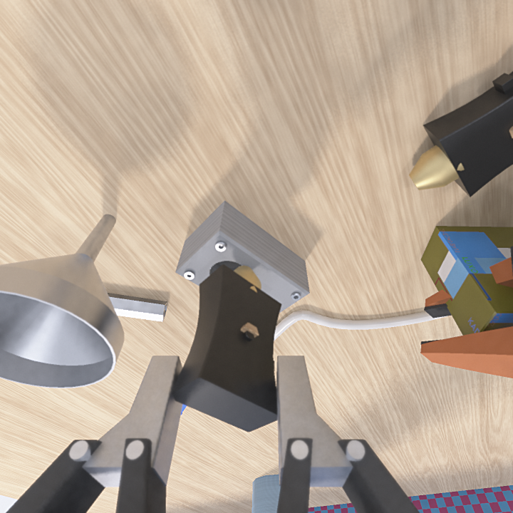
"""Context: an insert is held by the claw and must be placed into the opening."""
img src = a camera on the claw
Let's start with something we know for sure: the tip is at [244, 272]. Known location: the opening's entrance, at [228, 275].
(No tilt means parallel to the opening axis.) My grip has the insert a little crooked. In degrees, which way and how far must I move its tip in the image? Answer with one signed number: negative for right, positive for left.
2°
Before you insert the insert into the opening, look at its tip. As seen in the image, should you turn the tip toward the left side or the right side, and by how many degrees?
The left side, 2 degrees
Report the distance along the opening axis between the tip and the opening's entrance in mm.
2.5 mm
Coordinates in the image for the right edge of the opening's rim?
[246, 276]
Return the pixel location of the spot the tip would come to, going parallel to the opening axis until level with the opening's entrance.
[244, 268]
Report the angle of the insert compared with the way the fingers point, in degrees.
3°
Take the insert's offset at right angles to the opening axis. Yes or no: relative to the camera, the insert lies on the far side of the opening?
No
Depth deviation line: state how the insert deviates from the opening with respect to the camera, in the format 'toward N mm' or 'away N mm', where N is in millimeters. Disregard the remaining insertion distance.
toward 5.6 mm
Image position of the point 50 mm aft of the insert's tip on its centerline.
[232, 361]
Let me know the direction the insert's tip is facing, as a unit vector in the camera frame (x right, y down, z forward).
[0.04, -0.63, 0.78]
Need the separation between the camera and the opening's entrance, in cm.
16.6 cm
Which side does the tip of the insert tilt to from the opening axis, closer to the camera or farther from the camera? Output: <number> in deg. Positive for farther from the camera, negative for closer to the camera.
1
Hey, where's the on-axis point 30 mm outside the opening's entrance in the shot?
[222, 322]
